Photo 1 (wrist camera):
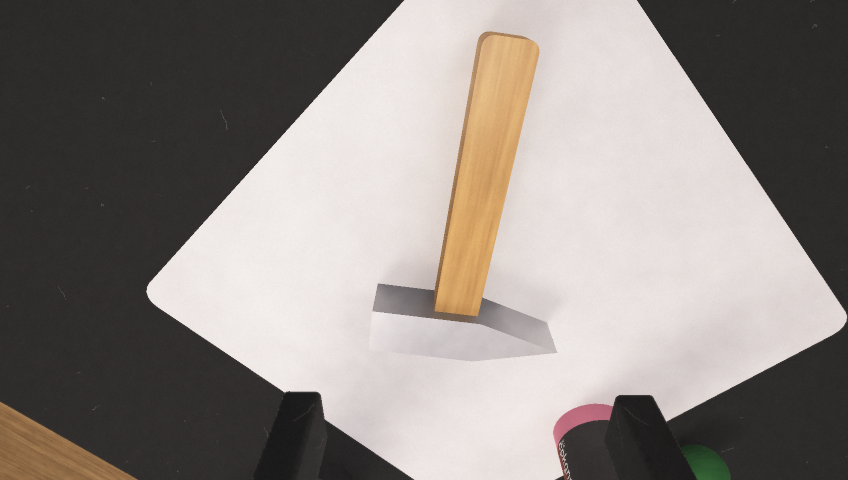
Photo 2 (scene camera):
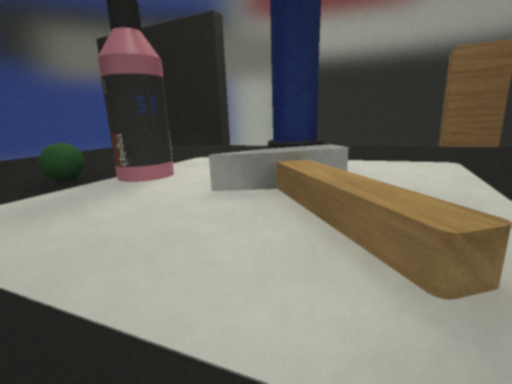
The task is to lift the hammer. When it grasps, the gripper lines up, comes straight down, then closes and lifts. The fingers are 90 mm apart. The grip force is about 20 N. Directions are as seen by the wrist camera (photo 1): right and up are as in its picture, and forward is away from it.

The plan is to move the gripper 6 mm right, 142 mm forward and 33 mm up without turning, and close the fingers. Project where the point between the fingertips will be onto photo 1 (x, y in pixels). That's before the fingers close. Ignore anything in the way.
(454, 277)

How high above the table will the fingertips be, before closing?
6 mm

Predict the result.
A finger hits the hammer on the way in.
